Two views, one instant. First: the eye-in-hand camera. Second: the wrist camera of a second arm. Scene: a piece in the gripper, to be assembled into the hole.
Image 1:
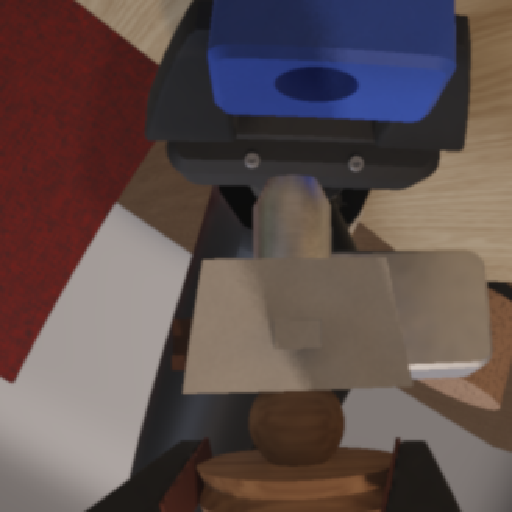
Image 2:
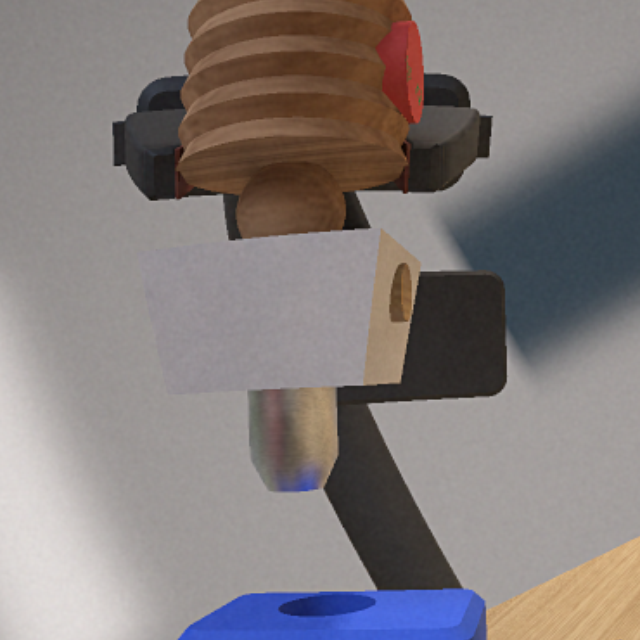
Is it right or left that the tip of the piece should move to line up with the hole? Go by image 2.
Right

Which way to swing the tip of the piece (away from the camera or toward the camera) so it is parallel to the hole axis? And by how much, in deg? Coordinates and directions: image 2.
Toward, 4 degrees

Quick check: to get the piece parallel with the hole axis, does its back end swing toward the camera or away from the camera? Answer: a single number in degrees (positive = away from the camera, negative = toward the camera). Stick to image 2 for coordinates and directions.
+4

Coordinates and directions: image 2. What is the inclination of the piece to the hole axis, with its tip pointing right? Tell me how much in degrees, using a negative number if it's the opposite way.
-1

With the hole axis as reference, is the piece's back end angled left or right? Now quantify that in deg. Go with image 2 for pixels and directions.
Right, 1 degree
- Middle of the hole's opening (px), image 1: (316, 85)
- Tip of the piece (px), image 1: (292, 181)
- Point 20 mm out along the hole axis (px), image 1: (312, 193)
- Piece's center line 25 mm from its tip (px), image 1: (293, 328)
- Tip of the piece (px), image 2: (295, 487)
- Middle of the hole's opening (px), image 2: (327, 604)
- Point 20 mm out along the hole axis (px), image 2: (317, 471)
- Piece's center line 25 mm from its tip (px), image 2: (290, 317)
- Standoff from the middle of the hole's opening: 17.8 mm
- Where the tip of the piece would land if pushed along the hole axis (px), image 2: (304, 606)
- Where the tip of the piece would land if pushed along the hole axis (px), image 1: (297, 85)

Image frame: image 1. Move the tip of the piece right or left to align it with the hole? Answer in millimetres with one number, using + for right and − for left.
+3.4

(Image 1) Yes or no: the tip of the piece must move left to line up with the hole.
No
